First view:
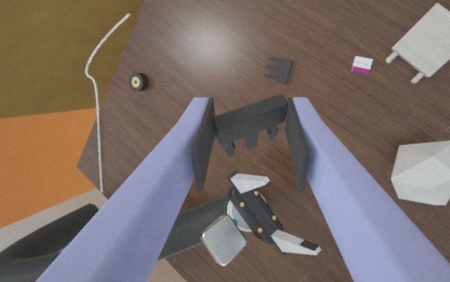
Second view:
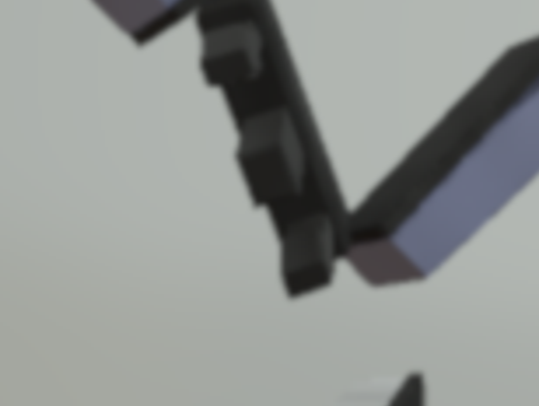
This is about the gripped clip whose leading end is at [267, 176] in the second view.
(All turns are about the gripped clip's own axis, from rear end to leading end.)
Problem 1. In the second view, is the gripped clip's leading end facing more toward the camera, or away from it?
toward
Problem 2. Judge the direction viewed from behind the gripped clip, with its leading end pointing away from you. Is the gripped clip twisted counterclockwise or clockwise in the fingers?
counterclockwise
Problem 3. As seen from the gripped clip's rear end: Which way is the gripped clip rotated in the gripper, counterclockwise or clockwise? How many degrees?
counterclockwise, 22 degrees
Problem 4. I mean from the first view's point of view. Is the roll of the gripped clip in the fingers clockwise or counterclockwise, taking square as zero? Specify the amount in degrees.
counterclockwise, 22 degrees
